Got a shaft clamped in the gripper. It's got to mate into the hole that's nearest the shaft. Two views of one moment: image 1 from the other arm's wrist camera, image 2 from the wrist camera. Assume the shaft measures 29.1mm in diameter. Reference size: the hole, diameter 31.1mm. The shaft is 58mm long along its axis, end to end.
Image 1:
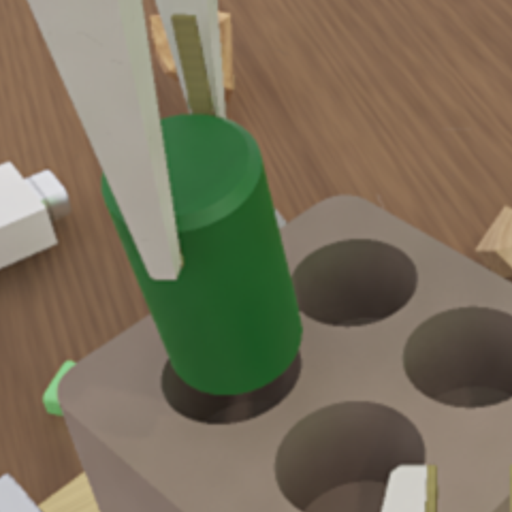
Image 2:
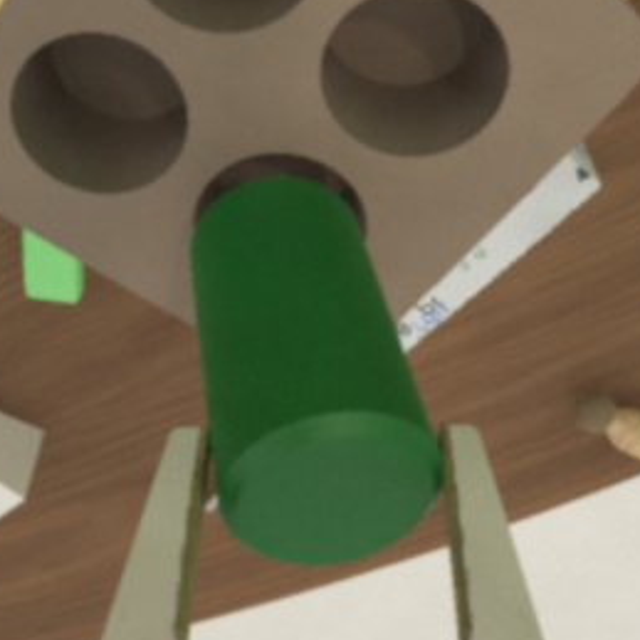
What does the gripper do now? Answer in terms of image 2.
Swing the shaft's rear end 10° left, pivoting on its tip. Shift the shaft 1 mm right and 2 mm farther from the camera. Then push it straight in.
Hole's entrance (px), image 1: x=231, y=370
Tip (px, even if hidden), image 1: x=237, y=342
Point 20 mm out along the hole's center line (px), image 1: x=217, y=305
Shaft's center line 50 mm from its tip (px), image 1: x=188, y=191
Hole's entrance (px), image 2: x=279, y=228
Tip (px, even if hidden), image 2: x=274, y=244
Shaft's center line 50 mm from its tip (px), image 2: x=325, y=460
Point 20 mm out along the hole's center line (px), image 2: x=274, y=298
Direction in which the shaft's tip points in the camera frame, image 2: [-0.17, -0.54, 0.83]
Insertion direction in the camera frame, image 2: [0.01, -0.55, 0.83]
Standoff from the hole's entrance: 9 mm
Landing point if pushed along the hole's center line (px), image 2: x=276, y=216
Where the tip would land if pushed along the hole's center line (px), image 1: x=243, y=369
